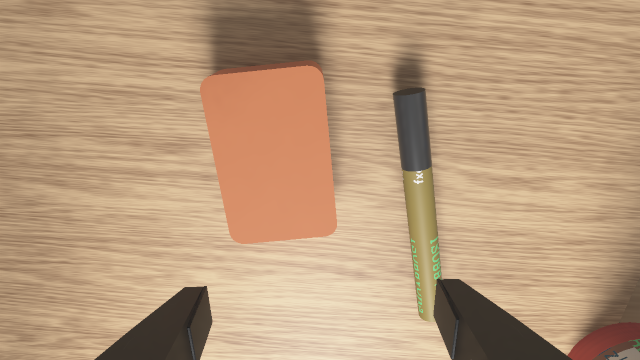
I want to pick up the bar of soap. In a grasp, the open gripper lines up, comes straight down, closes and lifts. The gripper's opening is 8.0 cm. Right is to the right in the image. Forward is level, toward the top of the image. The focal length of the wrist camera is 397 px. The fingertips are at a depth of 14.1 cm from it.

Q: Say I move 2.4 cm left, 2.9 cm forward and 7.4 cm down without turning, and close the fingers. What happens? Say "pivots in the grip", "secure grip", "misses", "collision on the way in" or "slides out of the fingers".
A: secure grip

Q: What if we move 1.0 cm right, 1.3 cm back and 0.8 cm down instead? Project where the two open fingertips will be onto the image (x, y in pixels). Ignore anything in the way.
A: (244, 318) and (451, 311)

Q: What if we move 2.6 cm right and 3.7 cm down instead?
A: (288, 248) and (469, 243)
